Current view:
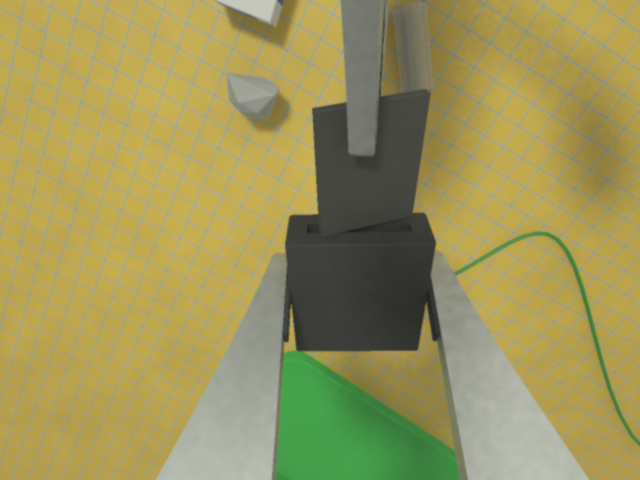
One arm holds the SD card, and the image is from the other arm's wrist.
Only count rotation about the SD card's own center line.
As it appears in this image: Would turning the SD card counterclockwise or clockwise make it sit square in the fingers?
Clockwise

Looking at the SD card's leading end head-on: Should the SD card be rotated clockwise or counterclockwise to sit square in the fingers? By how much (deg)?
27 degrees counterclockwise

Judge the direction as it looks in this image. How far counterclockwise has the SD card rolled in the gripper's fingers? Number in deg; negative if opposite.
27
